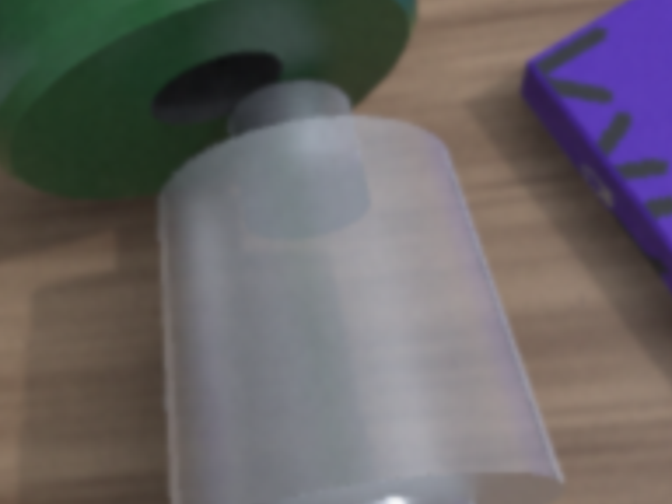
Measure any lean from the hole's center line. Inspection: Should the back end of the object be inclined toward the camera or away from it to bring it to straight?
The back end should be inclined 7° away from the camera.
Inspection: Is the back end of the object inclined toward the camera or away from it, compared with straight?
The back end is inclined 7° toward the camera.
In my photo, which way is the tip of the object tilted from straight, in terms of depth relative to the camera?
Away from the camera
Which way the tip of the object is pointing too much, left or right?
It points too much to the right.
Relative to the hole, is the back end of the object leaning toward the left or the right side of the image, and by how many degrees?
Toward the left side, 10 degrees
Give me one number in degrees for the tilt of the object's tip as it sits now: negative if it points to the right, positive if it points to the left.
-10°
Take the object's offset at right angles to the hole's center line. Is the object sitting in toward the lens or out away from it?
out
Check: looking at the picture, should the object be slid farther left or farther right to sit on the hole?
Farther left
